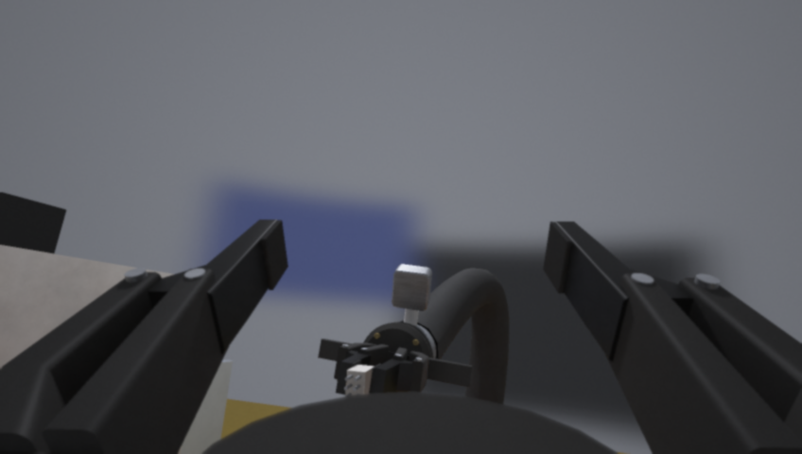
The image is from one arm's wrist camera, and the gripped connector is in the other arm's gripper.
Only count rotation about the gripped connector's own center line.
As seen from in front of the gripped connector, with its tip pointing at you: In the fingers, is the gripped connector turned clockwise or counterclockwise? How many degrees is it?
5.1 deg counterclockwise
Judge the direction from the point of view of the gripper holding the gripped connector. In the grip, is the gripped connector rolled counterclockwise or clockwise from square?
Clockwise
